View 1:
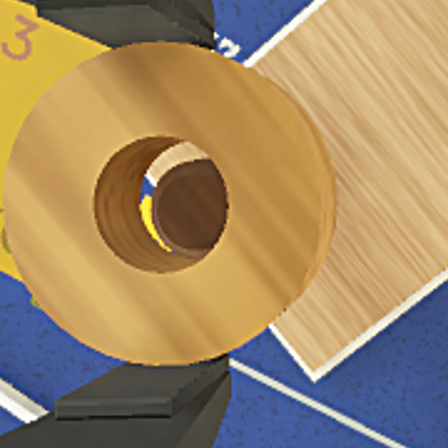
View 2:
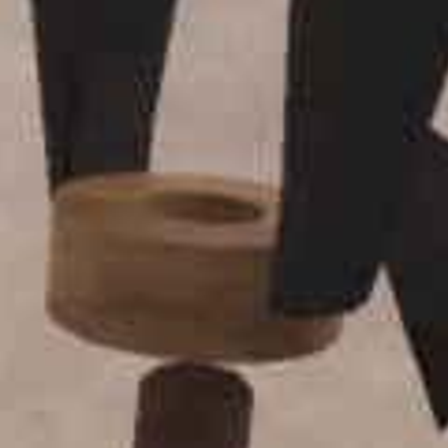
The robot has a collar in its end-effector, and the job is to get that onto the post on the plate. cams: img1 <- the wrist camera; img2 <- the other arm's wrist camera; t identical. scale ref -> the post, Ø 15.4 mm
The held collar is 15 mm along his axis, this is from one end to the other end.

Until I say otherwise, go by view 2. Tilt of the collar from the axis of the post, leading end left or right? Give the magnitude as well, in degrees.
0 degrees
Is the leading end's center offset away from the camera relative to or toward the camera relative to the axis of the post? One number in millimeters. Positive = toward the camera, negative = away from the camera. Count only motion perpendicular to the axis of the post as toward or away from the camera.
+5
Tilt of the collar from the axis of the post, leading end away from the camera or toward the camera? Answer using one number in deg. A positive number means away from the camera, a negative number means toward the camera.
+6
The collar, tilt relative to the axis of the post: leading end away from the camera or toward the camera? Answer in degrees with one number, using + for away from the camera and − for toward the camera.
+6
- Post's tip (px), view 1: [193, 212]
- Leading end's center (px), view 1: [198, 200]
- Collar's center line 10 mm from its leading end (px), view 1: [174, 203]
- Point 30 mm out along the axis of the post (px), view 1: [93, 247]
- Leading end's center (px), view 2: [193, 318]
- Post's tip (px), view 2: [198, 371]
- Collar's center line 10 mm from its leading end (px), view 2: [200, 243]
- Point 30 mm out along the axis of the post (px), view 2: [219, 147]
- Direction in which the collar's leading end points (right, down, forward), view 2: [-0.11, 0.96, 0.25]
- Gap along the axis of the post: 8 mm
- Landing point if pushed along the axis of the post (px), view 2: [188, 378]
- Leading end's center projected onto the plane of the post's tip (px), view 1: [218, 194]
